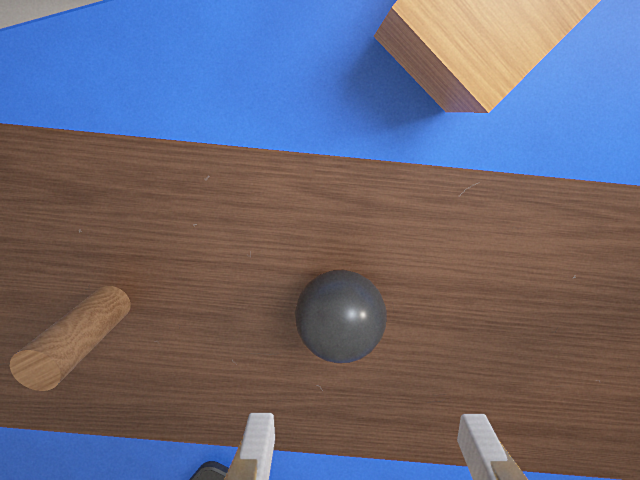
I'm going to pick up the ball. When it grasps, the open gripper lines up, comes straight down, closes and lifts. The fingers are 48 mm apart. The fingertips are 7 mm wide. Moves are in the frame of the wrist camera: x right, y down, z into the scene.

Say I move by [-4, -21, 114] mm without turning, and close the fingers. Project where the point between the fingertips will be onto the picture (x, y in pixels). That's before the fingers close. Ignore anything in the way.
[333, 287]

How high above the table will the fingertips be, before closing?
33 mm

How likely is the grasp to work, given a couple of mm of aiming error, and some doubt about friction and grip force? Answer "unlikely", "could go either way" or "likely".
unlikely

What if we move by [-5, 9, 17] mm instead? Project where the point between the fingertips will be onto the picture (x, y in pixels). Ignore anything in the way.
[343, 428]

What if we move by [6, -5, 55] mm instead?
[364, 347]
